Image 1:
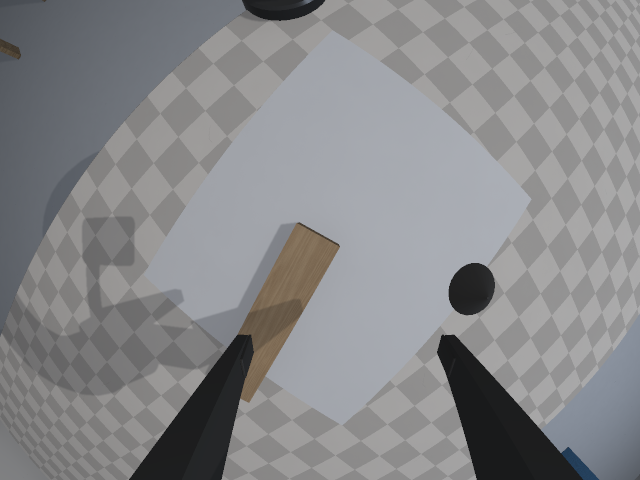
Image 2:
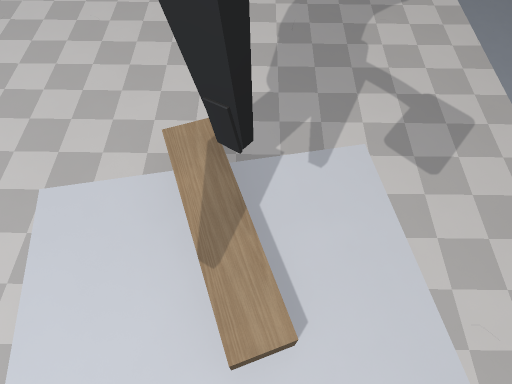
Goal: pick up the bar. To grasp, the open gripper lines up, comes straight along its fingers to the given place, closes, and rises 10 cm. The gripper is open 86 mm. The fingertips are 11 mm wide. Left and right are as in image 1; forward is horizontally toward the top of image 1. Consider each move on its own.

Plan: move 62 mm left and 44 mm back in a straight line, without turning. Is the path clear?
Yes.

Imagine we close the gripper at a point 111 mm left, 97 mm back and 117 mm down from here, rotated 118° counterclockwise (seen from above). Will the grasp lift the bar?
No.

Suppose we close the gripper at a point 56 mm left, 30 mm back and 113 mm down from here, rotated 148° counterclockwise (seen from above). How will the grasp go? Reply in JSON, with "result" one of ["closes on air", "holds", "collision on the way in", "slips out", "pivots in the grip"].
{"result": "holds"}

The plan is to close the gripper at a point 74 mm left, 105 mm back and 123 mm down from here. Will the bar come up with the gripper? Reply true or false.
false

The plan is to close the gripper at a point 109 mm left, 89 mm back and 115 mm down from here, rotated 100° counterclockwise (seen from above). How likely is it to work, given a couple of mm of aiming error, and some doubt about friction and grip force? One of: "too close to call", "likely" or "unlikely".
unlikely

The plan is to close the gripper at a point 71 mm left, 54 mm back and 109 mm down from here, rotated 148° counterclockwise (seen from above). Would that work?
Yes

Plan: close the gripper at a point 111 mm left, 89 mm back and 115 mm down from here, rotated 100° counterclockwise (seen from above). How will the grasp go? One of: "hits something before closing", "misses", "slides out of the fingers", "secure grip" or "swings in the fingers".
slides out of the fingers

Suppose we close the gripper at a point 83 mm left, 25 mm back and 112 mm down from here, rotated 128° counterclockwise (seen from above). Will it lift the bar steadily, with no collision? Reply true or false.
false

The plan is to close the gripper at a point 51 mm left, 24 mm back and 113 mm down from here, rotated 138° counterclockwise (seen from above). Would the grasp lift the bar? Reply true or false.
true
